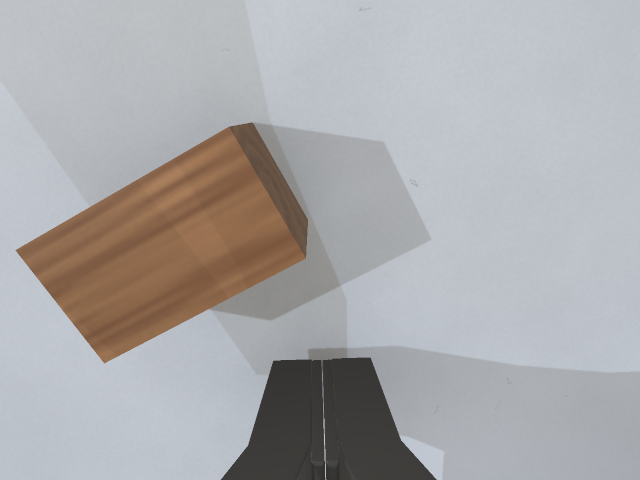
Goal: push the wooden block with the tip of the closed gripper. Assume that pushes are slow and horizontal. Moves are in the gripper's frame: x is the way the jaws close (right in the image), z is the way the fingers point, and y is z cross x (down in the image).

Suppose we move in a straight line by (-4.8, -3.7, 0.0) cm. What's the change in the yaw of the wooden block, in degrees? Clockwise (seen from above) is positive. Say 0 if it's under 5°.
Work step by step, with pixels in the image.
The push goes from (323, 396) to (93, 256).
In the image, it goes mostly left.
The center of mass is at (184, 232). Projected to the push's height, it's at (192, 225).
The push's line passes below the center of mass.
Pushing left, below the center of mass, turns it clockwise.
Answer: 38
